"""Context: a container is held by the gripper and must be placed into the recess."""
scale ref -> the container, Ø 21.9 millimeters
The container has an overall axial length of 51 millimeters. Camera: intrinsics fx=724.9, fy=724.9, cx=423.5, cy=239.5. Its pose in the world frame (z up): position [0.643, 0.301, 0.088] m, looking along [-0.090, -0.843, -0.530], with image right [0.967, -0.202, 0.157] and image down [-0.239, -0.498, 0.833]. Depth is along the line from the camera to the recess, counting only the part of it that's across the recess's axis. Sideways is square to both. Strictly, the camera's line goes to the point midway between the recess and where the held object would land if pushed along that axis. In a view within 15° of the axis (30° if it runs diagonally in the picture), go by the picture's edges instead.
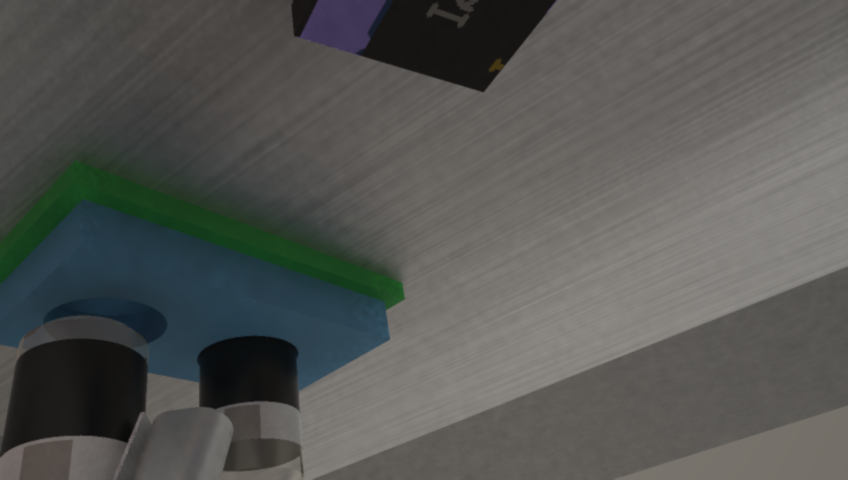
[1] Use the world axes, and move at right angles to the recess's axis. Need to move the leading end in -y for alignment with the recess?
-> yes
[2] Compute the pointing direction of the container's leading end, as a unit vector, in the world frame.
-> [-0.03, -0.06, -1.00]
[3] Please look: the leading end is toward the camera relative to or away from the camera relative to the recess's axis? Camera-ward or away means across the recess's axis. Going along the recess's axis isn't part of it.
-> toward
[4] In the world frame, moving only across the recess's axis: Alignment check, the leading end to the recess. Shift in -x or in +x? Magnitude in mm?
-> -x, 1.6 mm
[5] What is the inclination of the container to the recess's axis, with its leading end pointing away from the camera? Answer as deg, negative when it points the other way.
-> +4.1
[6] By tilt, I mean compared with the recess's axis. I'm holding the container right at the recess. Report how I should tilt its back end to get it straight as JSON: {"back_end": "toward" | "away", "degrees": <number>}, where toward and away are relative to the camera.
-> {"back_end": "away", "degrees": 4.1}
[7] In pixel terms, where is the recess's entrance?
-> (106, 325)
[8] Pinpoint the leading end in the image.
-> (86, 340)
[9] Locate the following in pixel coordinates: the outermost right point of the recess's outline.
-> (166, 327)
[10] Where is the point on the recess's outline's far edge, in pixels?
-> (104, 350)
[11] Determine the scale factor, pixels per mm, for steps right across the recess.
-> 5.4
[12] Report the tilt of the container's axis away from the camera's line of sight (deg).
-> 60.0°
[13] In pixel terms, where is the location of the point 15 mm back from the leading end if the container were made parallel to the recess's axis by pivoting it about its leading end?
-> (79, 418)
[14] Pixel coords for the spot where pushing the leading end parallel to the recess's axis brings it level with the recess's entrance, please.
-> (90, 306)
